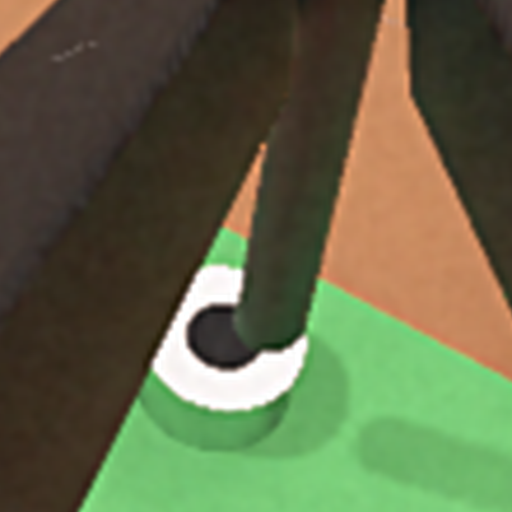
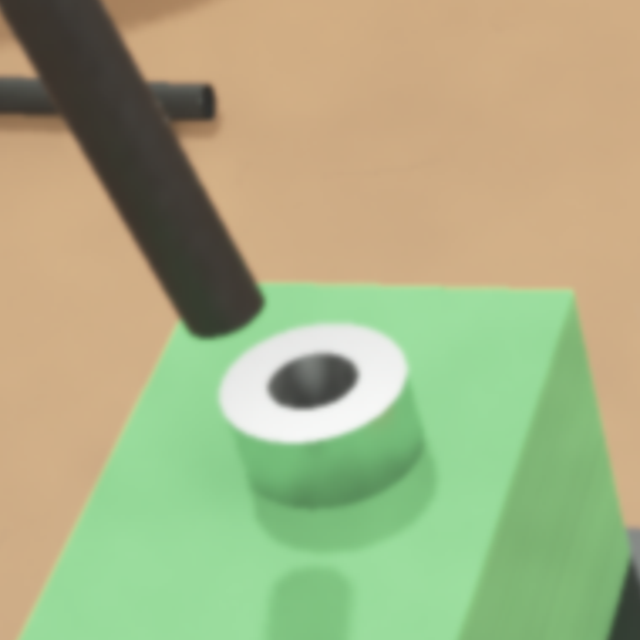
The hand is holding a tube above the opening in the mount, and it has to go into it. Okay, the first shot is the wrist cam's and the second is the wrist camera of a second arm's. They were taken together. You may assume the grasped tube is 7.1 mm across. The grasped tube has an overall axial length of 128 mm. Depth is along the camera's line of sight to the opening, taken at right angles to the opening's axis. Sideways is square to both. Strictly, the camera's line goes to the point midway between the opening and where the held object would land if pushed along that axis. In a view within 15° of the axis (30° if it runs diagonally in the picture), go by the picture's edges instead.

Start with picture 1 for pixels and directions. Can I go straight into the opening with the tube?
No. Swing the tube's back end 9° to the far side, pivoting on its leading end. Move the tube 4 mm left and 5 mm to the far side. Then guide it straight in.
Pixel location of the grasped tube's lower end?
(270, 319)
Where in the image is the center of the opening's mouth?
(224, 336)
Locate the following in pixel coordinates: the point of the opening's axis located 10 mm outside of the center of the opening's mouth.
(238, 281)
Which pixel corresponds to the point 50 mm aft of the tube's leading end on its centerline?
(325, 59)
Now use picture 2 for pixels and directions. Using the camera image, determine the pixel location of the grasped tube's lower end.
(225, 312)
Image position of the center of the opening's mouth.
(313, 381)
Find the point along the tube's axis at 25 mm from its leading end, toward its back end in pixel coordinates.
(87, 69)
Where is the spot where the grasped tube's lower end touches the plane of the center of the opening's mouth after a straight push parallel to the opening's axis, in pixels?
(261, 417)
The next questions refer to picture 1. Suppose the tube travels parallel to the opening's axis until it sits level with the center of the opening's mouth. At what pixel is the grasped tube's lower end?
(253, 385)
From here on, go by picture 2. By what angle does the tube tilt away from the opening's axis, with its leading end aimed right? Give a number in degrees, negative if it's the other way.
+9
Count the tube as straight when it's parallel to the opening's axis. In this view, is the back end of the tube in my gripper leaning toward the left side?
Yes
